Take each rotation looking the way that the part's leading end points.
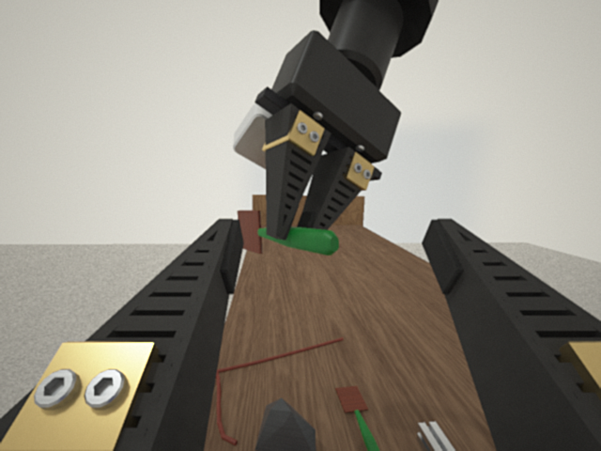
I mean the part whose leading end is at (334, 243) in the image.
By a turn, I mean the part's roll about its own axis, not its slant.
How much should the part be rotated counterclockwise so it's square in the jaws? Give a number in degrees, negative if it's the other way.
27

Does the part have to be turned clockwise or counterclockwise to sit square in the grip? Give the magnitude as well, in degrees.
counterclockwise, 27°
